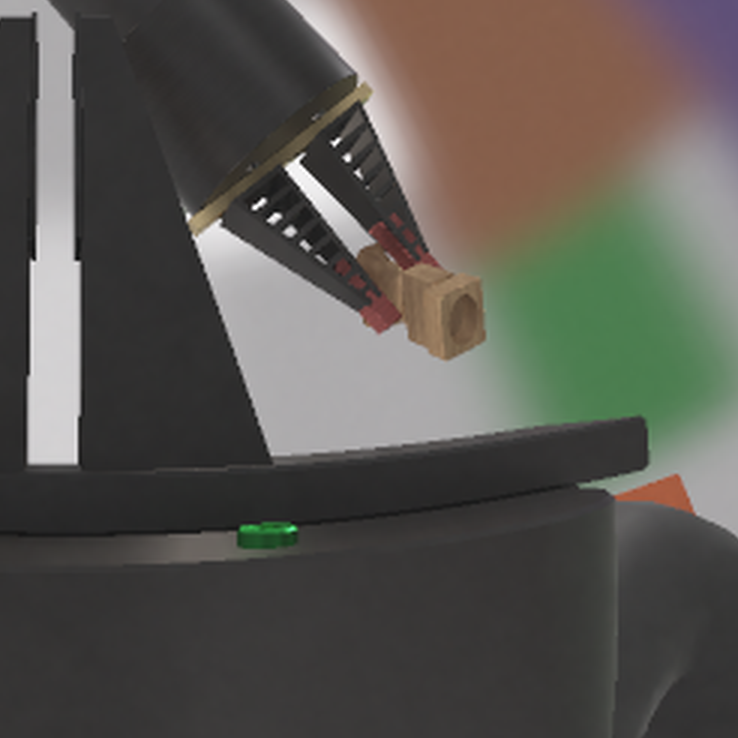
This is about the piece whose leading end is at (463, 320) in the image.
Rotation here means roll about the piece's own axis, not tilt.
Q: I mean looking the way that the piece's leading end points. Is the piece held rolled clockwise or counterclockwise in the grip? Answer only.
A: Counterclockwise
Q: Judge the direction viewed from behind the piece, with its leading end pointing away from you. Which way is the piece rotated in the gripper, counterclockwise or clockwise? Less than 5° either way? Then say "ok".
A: Counterclockwise
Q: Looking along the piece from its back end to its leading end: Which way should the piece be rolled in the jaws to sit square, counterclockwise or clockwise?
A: Clockwise
